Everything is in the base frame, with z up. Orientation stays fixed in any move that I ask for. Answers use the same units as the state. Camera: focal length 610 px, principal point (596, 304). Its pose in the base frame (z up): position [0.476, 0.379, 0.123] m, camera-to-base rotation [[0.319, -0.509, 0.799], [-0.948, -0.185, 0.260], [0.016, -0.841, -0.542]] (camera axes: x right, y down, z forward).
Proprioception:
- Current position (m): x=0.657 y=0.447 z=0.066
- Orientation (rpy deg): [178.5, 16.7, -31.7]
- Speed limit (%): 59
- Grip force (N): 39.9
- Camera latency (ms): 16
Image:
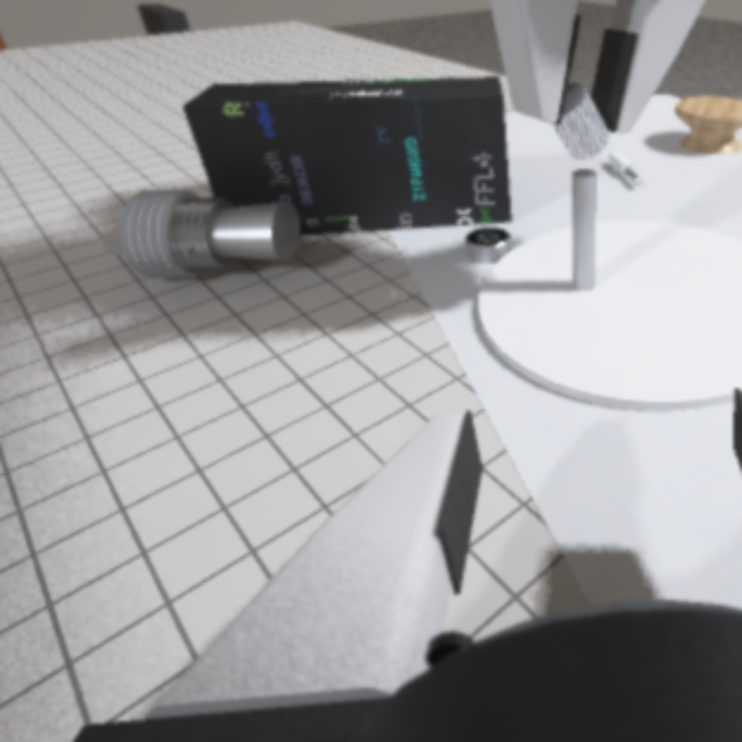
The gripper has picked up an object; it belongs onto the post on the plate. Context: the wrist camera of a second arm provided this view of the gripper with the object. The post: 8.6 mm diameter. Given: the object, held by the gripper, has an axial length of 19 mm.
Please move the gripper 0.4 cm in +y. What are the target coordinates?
x=0.657 y=0.451 z=0.066
